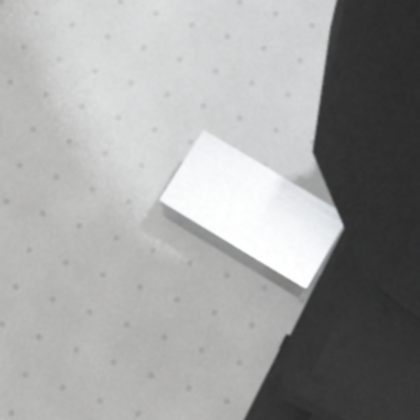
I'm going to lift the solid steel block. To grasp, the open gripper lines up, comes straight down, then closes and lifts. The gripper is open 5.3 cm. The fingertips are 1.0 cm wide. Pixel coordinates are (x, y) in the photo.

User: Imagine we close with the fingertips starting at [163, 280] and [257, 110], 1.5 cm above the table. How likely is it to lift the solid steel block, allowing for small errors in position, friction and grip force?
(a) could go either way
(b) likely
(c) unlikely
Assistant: b
